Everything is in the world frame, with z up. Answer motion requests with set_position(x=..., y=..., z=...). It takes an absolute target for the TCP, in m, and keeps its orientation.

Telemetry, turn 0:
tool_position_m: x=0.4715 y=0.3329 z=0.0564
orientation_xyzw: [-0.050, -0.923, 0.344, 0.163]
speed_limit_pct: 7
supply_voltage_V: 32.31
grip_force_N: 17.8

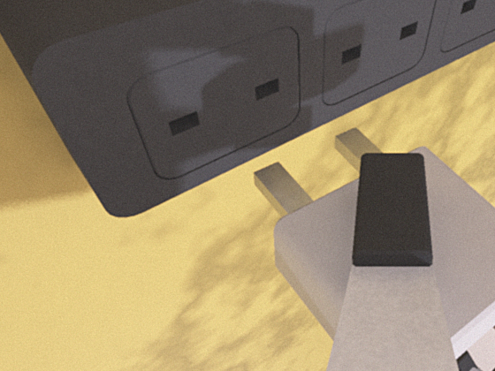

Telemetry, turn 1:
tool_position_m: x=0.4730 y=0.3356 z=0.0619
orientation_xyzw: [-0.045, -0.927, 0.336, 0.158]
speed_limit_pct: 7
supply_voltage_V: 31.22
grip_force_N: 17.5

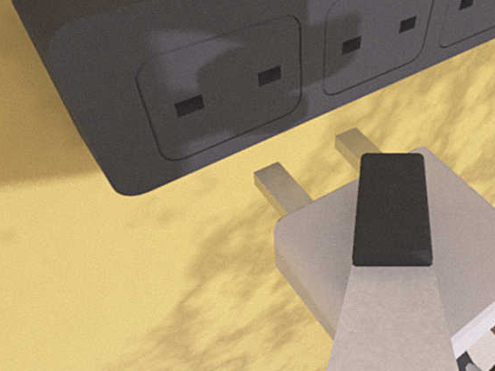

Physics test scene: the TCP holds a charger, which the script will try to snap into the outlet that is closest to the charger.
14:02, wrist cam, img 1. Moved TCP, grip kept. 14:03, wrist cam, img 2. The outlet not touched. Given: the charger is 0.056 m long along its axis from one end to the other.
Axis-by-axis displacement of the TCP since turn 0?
x=0.0015 y=0.0027 z=0.0055
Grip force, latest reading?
17.5 N
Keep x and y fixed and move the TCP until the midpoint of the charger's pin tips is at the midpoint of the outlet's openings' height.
set_position(x=0.4730, y=0.3356, z=0.0347)
